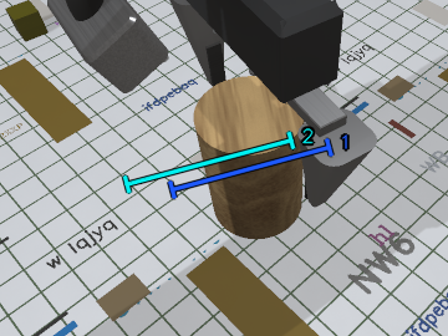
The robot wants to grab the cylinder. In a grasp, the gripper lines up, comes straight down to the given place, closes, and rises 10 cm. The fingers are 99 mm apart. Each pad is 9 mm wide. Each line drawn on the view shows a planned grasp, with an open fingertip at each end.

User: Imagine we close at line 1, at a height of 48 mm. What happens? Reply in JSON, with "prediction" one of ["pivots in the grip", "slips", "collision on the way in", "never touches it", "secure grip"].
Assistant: {"prediction": "secure grip"}
